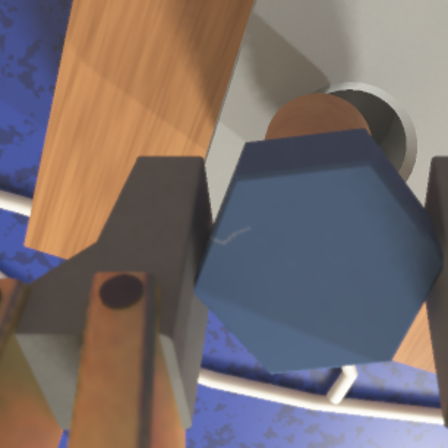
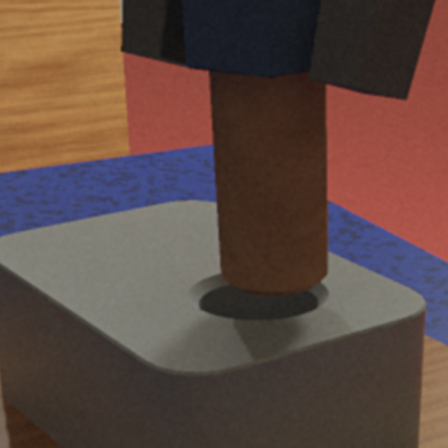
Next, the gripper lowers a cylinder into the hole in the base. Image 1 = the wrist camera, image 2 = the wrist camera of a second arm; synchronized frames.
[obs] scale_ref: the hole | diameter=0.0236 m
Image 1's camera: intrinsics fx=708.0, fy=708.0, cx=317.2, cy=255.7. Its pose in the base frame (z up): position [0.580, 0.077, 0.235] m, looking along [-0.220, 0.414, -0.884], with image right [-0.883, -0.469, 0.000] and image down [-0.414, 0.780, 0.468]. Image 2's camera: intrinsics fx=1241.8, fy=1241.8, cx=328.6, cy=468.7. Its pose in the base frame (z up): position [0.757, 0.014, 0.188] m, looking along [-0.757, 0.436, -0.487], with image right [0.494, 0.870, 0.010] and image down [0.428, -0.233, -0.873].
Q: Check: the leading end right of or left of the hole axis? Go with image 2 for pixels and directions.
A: Right

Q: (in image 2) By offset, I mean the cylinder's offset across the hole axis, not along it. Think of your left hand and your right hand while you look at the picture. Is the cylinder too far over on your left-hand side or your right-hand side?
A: It's too far over on the right-hand side.

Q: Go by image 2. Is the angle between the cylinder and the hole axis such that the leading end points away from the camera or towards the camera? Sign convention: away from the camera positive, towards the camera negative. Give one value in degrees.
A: 2

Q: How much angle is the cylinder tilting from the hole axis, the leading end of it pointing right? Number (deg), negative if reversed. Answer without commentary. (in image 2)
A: 1

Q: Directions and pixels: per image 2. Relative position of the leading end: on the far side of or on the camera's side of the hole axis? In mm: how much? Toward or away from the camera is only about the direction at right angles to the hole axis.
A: Camera's side, 6 mm
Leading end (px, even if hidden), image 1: (318, 144)
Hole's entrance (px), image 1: (348, 150)
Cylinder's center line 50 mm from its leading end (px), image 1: (317, 257)
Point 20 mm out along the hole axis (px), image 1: (353, 188)
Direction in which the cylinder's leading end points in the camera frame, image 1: [0.00, -0.43, 0.90]
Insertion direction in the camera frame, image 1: [0.00, -0.47, 0.88]
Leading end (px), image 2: (275, 278)
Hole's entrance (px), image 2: (258, 293)
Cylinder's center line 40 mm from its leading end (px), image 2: (267, 61)
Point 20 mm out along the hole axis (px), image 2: (256, 193)
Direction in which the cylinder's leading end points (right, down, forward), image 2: [0.01, 0.85, 0.52]
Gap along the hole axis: 5 mm
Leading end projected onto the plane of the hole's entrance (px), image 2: (275, 304)
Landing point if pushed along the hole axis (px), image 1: (318, 135)

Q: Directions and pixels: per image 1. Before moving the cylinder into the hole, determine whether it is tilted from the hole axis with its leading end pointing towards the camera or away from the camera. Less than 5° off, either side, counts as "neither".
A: neither

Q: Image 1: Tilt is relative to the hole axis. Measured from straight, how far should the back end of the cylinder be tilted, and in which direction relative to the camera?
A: 2°, away from the camera
